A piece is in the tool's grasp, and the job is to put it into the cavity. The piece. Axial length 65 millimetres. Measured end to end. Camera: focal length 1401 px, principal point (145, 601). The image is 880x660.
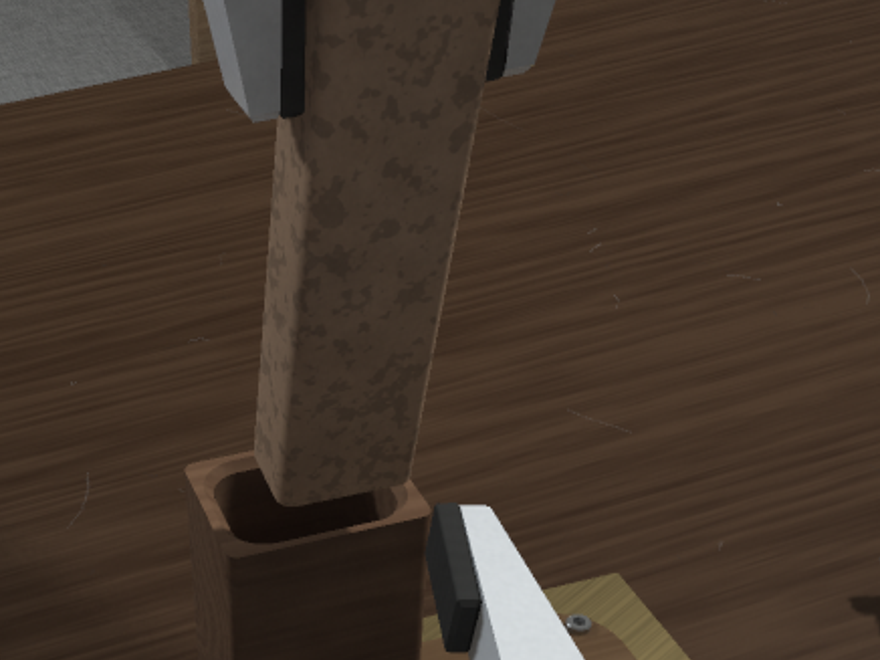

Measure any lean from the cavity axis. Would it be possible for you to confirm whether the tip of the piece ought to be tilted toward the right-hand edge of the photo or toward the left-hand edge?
It ought to be tilted toward the right-hand edge.

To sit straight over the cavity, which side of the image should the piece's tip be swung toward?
Right

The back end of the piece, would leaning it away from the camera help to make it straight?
Yes

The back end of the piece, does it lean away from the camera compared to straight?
No

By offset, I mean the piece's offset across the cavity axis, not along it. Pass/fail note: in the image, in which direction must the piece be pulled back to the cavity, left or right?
Left

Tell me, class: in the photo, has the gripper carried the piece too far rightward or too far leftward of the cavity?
It has carried it too far rightward.

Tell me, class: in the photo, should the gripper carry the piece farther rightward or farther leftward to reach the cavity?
It should carry it farther leftward.

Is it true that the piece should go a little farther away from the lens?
Yes
